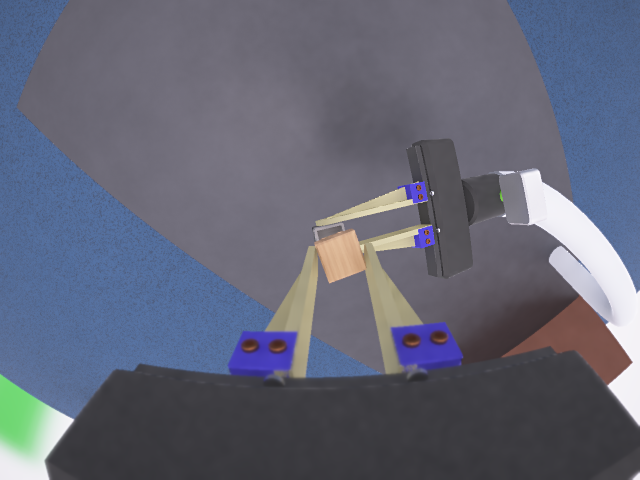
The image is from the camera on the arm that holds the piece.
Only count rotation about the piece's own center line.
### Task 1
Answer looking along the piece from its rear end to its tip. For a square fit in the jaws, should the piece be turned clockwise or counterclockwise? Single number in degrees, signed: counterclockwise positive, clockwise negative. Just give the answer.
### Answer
-17.0

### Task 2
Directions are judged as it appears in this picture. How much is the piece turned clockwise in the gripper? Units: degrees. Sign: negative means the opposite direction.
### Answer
-17.0

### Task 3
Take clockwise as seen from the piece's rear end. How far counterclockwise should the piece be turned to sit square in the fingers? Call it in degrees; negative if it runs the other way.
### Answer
-17.0
